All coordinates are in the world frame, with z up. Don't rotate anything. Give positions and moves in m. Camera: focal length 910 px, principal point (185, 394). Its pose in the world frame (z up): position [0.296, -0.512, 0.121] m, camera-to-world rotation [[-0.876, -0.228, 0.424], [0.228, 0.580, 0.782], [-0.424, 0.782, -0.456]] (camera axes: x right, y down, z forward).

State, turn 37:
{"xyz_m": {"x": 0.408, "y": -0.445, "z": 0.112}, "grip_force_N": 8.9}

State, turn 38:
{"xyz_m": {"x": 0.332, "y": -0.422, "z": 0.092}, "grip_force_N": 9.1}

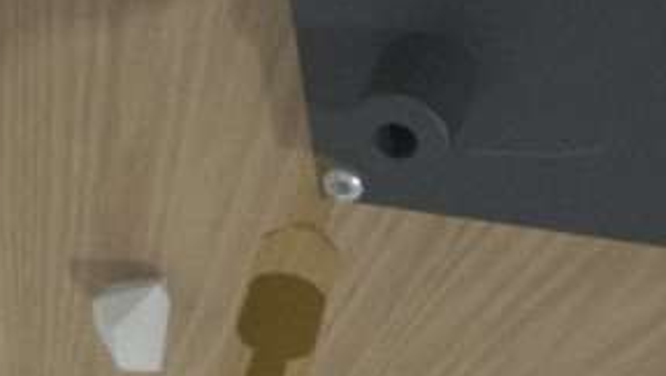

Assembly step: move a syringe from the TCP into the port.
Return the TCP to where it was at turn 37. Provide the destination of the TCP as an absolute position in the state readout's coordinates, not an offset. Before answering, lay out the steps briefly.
Now at {"x": 0.332, "y": -0.422, "z": 0.092}
Move by {"x": 0.076, "y": -0.023, "z": 0.020}
x: 0.332 + 0.076 = 0.408
y: -0.422 - 0.023 = -0.445
z: 0.092 + 0.020 = 0.112
Final answer: {"x": 0.408, "y": -0.445, "z": 0.112}
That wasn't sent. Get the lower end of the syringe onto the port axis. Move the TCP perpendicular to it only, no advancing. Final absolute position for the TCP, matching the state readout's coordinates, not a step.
{"x": 0.326, "y": -0.419, "z": 0.092}
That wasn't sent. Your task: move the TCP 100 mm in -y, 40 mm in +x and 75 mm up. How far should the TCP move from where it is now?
{"x": 0.040, "y": -0.100, "z": 0.075}
